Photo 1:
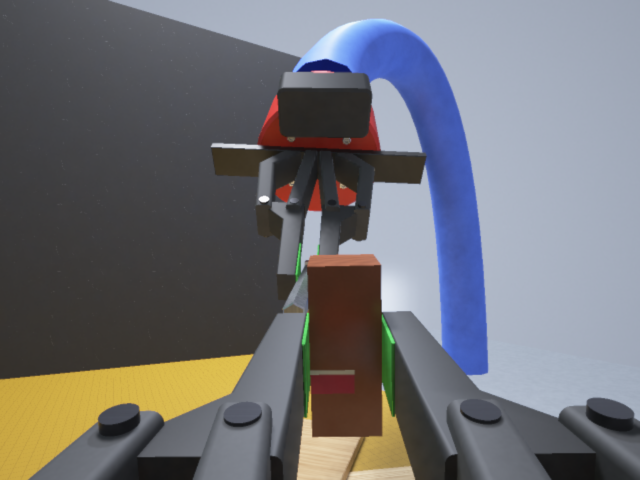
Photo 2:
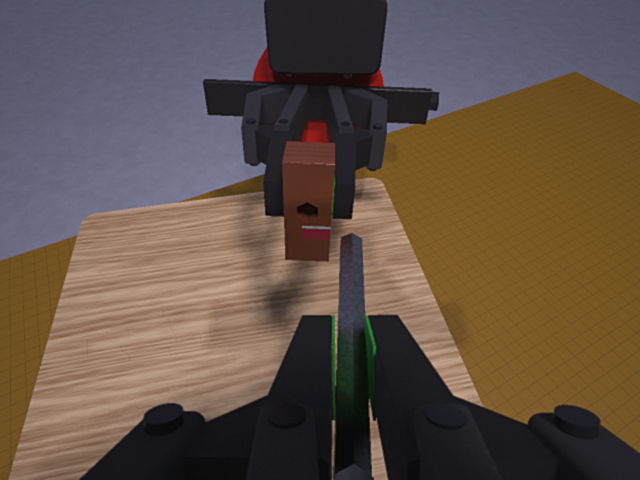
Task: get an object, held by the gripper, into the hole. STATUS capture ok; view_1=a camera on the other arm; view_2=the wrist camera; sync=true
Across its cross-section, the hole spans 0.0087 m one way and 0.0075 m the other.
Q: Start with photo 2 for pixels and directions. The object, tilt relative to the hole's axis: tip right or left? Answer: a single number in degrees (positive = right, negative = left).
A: 2.1

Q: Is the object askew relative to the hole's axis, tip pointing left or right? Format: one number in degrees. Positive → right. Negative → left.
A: 2.1

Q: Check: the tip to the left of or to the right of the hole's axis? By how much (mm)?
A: Right, 14.9 mm

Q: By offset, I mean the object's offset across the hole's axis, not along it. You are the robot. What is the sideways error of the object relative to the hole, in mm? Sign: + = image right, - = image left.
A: +14.9 mm

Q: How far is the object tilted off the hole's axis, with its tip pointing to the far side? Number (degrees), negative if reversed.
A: 0.1

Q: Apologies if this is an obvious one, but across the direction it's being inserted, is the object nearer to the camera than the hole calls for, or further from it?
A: further
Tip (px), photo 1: [293, 314]
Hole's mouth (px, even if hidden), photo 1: [343, 323]
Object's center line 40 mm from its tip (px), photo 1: [305, 284]
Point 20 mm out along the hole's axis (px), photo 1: [341, 302]
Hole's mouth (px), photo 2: [307, 212]
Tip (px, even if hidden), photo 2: [351, 241]
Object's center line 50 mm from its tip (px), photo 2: [351, 380]
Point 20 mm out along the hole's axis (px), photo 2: [303, 249]
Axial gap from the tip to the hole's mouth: 13.2 mm
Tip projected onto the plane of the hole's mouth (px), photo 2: [349, 218]
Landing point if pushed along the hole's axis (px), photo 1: [289, 329]
